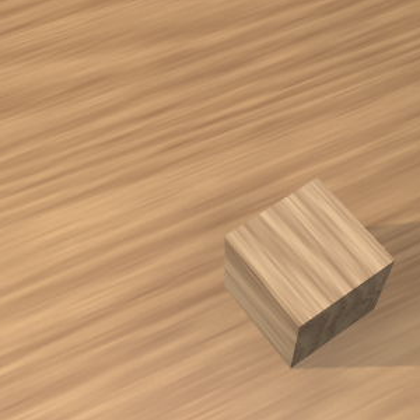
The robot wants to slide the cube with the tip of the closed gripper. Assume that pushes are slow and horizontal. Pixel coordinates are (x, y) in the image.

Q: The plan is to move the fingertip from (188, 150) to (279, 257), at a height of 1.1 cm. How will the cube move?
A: It slides along with almost no turn.
